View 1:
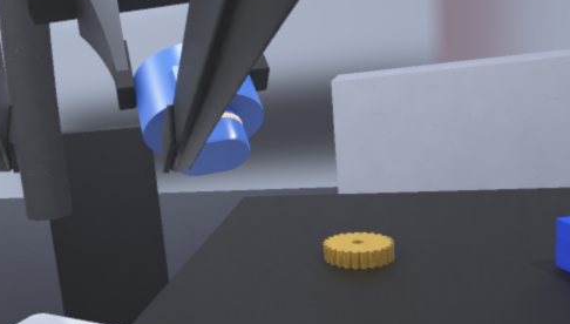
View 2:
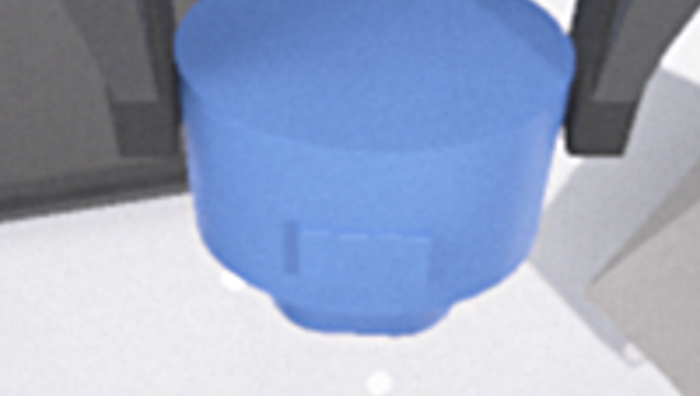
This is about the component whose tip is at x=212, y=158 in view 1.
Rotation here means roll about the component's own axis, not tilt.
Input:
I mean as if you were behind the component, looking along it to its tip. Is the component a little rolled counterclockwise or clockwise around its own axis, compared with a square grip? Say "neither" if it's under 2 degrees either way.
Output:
Clockwise
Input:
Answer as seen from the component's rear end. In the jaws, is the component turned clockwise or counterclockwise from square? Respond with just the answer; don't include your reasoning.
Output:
Clockwise
